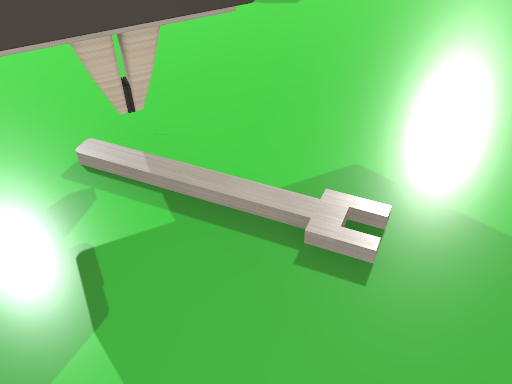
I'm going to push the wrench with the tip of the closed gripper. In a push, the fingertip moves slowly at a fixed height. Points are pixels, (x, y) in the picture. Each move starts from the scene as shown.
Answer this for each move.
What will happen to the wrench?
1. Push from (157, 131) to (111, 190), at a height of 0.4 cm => It slides, and turns counterclockwise by about 20° (seen from above).
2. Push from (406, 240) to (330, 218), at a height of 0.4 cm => It slides along with almost no turn.
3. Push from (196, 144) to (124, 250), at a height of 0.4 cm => It slides, and turns counterclockwise by about 45° (seen from above).
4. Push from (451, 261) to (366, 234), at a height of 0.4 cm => It slides along with almost no turn.
